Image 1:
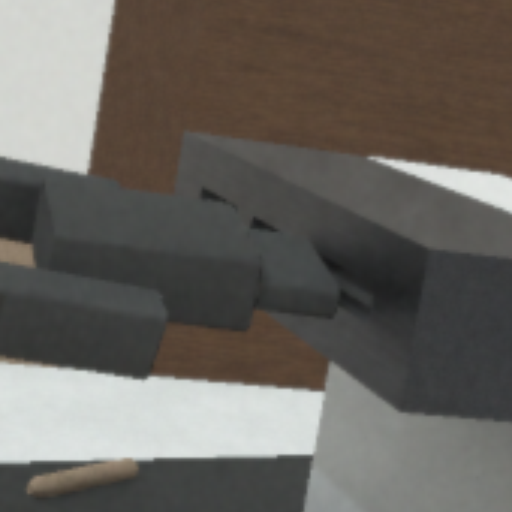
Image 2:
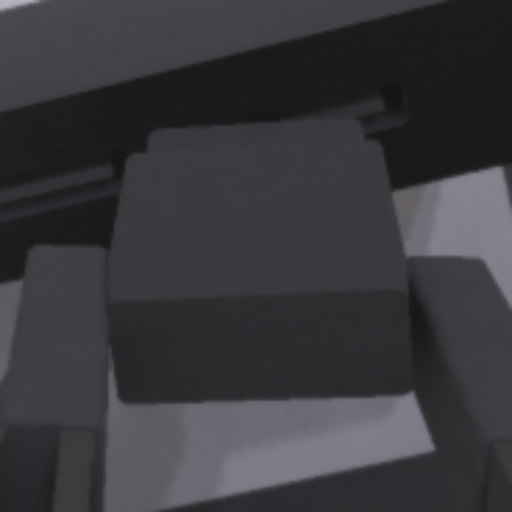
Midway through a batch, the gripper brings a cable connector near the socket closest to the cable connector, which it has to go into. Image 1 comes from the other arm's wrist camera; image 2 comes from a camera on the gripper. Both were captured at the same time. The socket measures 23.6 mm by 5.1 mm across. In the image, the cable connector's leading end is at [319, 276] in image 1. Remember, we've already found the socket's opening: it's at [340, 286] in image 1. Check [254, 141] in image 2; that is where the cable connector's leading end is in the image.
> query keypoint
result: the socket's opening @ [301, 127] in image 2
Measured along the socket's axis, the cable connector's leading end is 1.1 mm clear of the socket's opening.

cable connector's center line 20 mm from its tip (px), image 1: [178, 257]
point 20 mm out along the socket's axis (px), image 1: [199, 270]
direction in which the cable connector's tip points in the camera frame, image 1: [0.96, 0.14, 0.24]
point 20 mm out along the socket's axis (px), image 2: [329, 213]
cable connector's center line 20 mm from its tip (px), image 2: [256, 234]
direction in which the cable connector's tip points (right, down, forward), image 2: [0.11, -0.30, 0.95]
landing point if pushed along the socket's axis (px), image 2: [253, 137]
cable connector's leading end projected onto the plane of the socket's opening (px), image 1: [327, 277]

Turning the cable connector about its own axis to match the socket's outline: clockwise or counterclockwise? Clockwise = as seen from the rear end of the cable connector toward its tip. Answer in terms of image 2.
counterclockwise

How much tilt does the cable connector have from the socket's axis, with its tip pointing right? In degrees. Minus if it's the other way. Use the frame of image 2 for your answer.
5.0

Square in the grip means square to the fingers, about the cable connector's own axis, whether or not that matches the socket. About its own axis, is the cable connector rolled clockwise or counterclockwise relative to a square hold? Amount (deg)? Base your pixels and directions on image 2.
7.3° counterclockwise

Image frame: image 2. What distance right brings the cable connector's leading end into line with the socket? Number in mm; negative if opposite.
5.3

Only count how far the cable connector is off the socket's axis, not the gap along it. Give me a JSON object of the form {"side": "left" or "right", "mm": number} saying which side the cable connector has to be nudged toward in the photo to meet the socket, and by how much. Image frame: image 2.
{"side": "right", "mm": 5.3}
